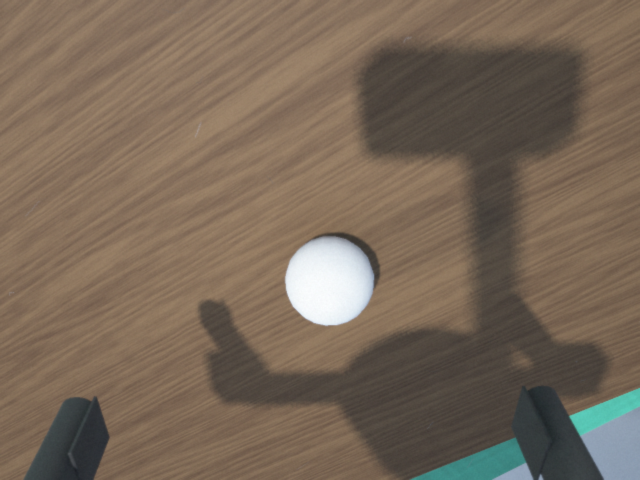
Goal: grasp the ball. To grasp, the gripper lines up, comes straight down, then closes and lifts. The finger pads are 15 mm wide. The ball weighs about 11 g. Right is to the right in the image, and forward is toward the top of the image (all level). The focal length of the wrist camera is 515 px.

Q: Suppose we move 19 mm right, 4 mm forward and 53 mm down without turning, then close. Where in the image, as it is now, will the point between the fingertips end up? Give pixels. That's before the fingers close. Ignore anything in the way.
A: (364, 276)

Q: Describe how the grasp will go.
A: It slips out as the fingers close.
